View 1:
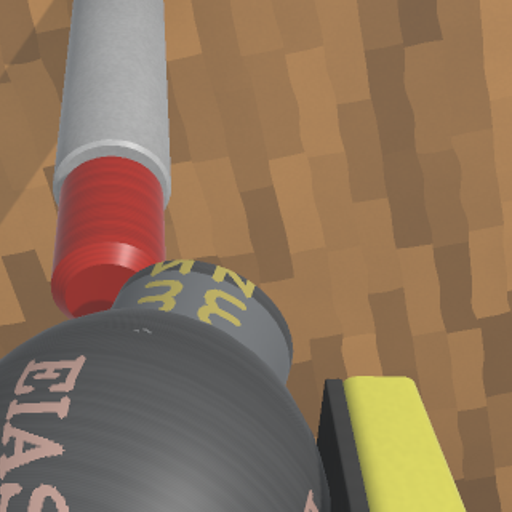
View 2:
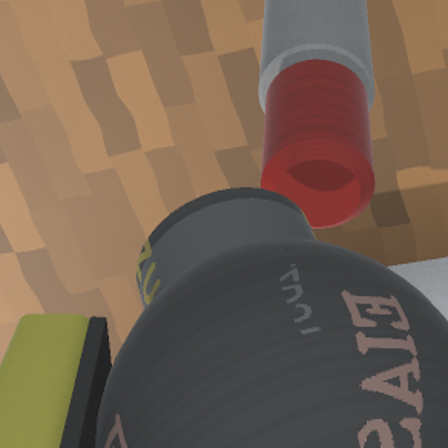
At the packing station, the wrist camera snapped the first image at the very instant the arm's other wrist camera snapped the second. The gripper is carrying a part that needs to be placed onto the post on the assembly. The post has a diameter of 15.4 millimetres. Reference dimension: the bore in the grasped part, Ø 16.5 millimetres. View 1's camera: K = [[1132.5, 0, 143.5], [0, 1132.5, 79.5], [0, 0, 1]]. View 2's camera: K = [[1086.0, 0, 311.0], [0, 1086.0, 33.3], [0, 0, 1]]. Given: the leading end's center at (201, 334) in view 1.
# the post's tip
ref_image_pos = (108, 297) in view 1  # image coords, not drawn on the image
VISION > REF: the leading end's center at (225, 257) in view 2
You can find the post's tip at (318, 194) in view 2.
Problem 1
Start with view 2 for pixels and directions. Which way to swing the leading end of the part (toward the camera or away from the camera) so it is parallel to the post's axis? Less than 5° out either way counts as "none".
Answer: none
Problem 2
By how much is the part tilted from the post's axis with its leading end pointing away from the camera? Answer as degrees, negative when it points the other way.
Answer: -0.7
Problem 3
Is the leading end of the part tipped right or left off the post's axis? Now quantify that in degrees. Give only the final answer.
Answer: Left, 18.0°
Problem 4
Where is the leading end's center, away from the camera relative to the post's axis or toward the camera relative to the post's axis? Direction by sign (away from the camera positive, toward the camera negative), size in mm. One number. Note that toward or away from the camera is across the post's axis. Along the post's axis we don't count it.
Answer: 3
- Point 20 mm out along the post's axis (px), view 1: (104, 413)
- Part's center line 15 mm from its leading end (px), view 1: (166, 421)
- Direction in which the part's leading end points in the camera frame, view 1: [0.30, -0.46, 0.83]
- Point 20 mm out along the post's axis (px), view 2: (319, 302)
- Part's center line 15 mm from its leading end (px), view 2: (257, 344)
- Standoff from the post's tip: 10 mm
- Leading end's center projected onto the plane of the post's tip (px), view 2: (230, 208)
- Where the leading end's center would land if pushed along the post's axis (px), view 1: (198, 282)
